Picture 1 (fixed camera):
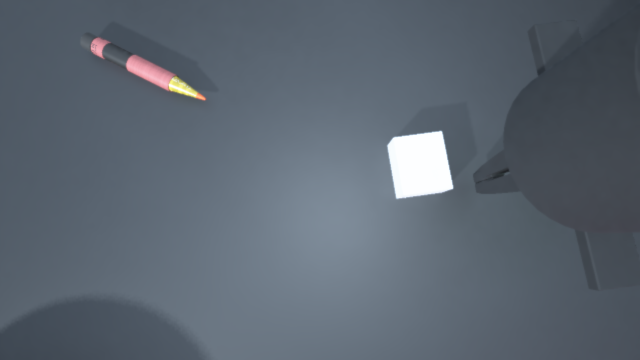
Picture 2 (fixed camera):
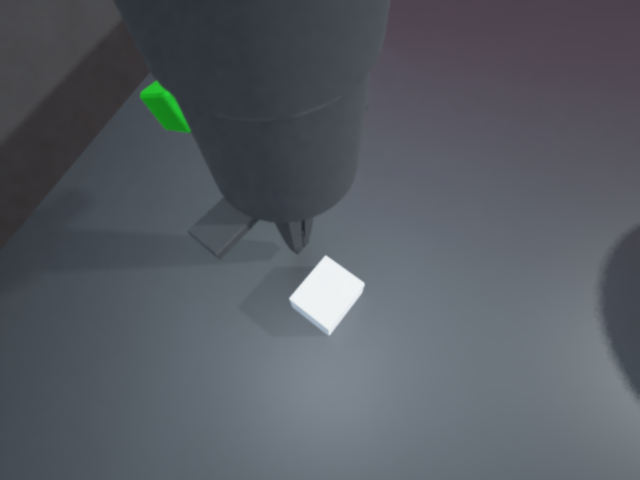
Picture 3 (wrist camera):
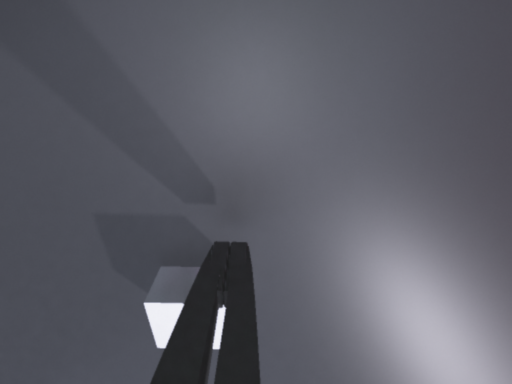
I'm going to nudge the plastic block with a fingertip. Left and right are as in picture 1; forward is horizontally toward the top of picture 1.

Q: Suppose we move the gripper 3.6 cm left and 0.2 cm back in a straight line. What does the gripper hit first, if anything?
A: The plastic block
